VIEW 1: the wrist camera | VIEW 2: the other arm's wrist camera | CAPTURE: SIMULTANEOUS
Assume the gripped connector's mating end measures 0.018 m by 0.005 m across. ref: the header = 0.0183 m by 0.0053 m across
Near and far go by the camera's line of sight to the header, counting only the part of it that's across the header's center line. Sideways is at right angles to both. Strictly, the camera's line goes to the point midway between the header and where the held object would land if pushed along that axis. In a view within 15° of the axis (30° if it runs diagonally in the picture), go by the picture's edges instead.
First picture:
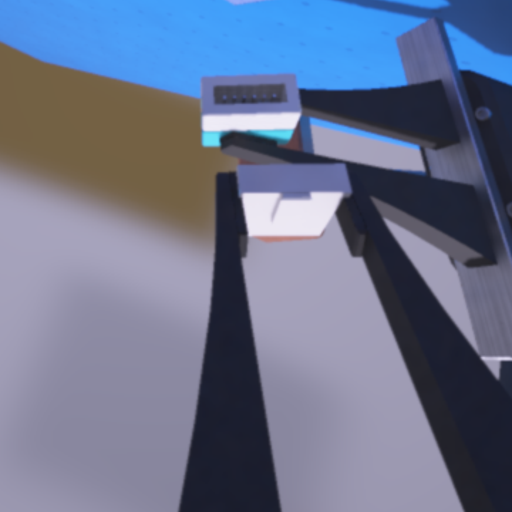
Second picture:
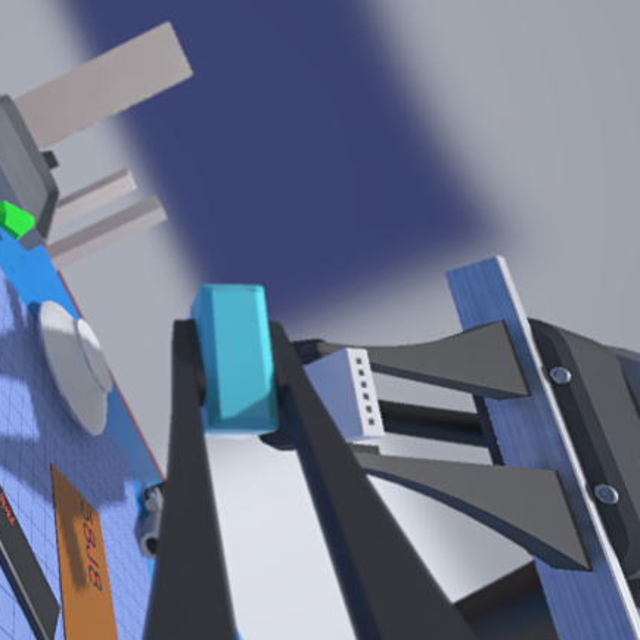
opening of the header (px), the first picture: [249, 94]
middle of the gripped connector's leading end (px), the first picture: [274, 224]
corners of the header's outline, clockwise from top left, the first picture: [213, 85], [285, 83], [287, 102], [214, 104]
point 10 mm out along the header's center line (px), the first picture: [253, 76]
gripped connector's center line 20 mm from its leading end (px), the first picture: [290, 184]
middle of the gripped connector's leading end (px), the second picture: [364, 390]
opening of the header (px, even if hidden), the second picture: [214, 374]
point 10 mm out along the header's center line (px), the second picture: [206, 382]
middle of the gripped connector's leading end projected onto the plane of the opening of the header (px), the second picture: [373, 387]
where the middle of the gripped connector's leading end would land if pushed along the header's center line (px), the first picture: [272, 227]

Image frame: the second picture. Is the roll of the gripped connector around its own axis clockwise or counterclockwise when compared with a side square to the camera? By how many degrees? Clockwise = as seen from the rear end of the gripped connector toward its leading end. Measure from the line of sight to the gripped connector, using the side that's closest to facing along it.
counterclockwise, 16.8°

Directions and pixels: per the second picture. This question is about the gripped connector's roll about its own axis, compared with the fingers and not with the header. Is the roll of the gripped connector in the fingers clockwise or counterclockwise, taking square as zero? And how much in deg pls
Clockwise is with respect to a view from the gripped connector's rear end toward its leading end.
0.0°

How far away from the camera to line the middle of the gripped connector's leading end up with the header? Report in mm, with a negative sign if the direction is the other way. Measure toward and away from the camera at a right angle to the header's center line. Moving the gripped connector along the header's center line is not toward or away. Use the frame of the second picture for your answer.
-29

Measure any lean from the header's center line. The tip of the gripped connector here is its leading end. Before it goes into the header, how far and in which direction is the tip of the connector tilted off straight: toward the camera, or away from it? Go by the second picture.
9.6° away from the camera

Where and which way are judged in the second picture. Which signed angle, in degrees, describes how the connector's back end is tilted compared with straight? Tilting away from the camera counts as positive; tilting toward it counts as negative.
-9.6°

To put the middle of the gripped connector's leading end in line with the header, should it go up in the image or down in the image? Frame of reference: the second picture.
up

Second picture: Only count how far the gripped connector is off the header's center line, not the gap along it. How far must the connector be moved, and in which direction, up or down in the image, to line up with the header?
16 mm up
